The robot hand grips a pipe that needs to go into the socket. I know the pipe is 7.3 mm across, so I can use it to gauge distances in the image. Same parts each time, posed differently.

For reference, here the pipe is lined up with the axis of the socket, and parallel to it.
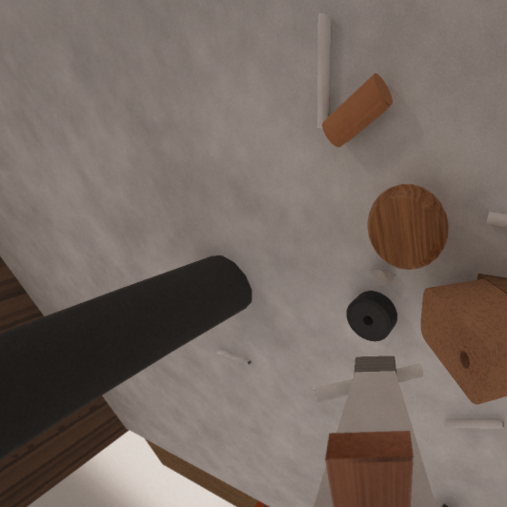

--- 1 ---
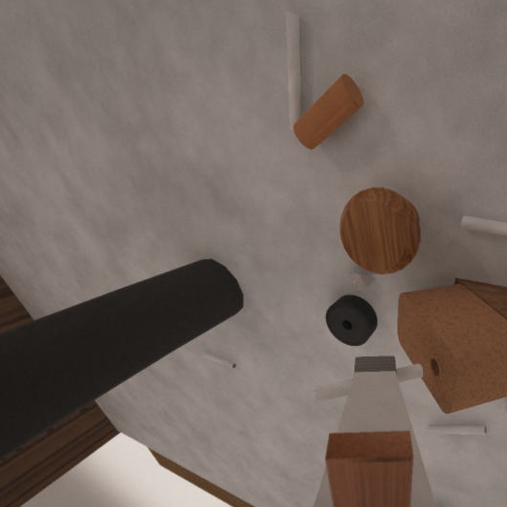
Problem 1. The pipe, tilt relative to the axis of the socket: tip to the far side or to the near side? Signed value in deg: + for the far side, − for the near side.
0

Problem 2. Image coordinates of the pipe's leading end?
[420, 370]

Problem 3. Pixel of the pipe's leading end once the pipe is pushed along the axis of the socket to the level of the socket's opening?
[434, 366]

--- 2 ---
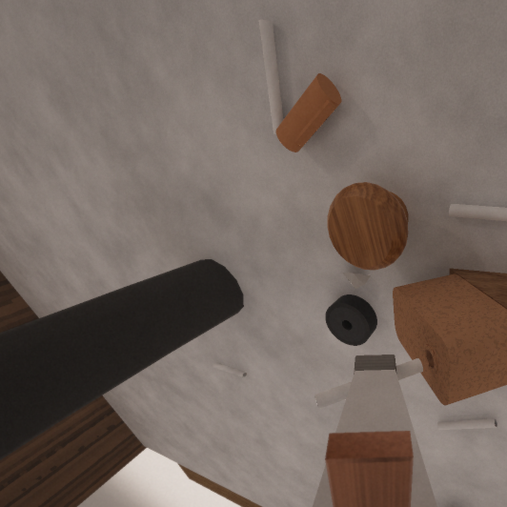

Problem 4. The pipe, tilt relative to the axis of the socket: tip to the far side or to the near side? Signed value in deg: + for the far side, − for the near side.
-3

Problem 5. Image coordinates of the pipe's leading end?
[420, 364]

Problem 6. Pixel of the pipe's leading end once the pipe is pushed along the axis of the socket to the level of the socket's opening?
[430, 361]

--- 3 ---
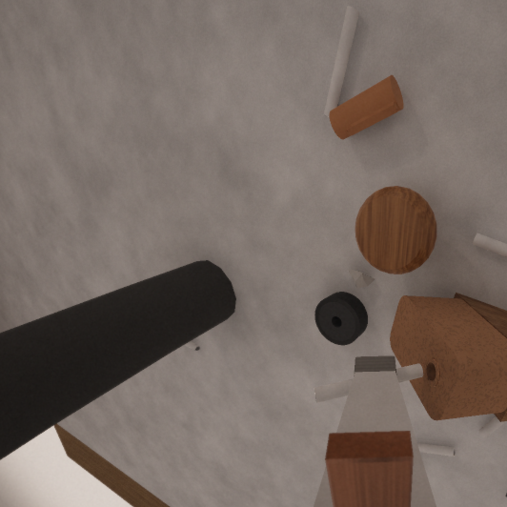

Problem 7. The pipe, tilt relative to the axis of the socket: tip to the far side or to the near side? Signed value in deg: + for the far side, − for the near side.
-8

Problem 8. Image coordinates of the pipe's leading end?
[420, 370]

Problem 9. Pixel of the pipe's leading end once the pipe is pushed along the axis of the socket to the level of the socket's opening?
[429, 369]

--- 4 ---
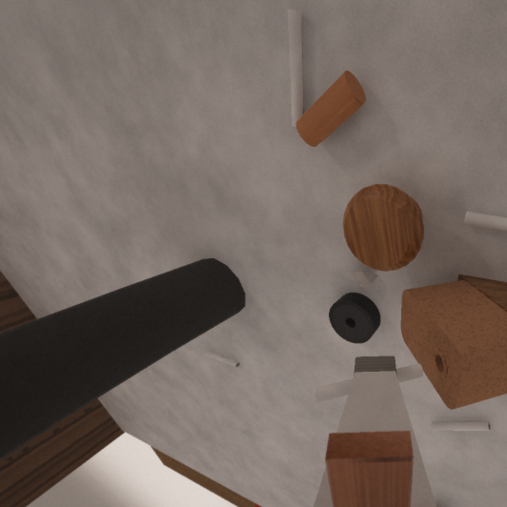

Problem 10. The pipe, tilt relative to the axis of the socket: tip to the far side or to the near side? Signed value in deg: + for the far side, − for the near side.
0

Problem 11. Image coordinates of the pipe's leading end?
[420, 370]

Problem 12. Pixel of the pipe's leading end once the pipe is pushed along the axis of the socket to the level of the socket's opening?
[439, 365]

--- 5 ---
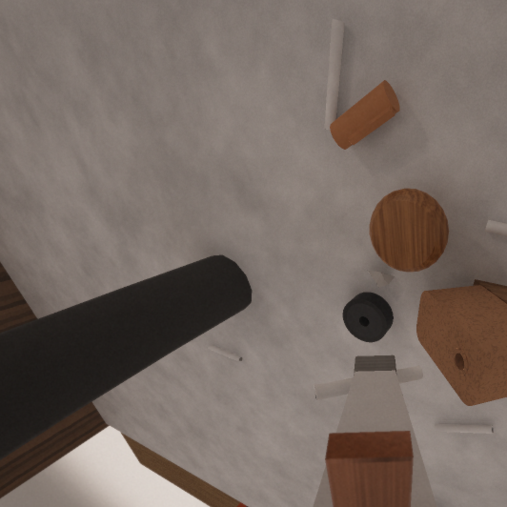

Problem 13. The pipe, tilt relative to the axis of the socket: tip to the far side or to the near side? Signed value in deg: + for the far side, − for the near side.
2

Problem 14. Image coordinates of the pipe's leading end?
[419, 372]

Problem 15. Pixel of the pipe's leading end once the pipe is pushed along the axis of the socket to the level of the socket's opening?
[461, 364]
